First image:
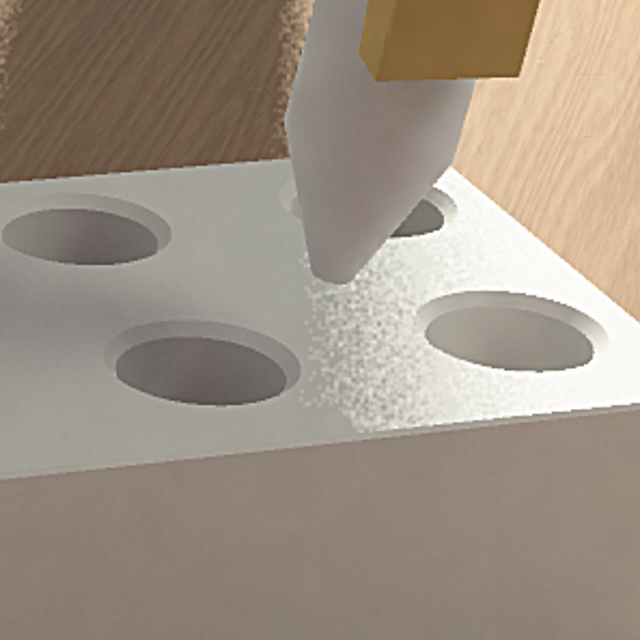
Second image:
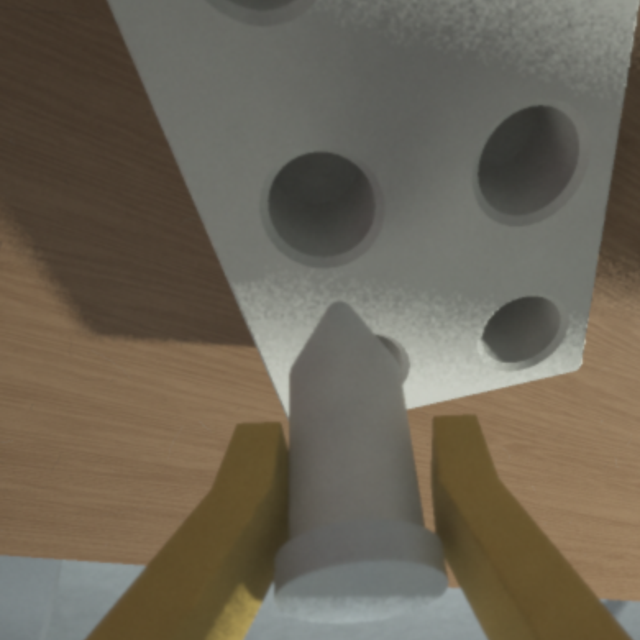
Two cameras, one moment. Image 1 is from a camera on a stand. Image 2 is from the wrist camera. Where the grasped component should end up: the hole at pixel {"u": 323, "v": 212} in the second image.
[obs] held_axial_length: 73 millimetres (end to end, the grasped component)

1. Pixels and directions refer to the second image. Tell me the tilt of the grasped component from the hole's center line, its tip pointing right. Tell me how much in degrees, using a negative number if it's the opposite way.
4
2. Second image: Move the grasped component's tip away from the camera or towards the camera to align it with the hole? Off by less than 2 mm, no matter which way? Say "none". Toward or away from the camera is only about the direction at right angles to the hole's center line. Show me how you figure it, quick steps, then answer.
The second image: tip at (339,311), hole at (323,212)
The first image: tip at (331,274), hole at (201,361)
Let g be the gap along the axis, d the offset away from the second image's camera, and s the offset to the right in the second image
s ≈ -0.7 mm
In the second image it looks 23.0 mm out along the axis: 0.43 g + 0.9 d + 0.01 s = 23.0
In the first image it looks 14.9 mm out along the axis: 0.9 g + 0.16 d + 0.4 s = 14.9
Solving: g = 13.5 mm, d = 19.1 mm
=> towards
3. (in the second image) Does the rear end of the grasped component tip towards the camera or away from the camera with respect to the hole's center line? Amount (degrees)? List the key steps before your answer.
If it were straight, the grasped component would be seen about 35° from end-on
It's seen about 42° from end-on
Its rear end leans 42 - 35 = 7° away from the camera, so its tip points towards the camera
=> away, 7°
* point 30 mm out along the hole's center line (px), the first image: (219,178)
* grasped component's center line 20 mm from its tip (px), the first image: (364,155)
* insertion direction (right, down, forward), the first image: [-0.03, 0.89, 0.45]
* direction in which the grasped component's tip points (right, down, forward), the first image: [-0.16, 0.86, 0.49]
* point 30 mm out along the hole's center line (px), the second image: (337,279)
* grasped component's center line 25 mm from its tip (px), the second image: (346,387)
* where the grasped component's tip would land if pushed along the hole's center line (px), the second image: (334,282)
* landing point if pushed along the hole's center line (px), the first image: (322,354)
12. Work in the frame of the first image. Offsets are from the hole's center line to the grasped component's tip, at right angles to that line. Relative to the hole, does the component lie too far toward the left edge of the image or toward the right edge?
It lies too far toward the right edge.
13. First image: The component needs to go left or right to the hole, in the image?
Left
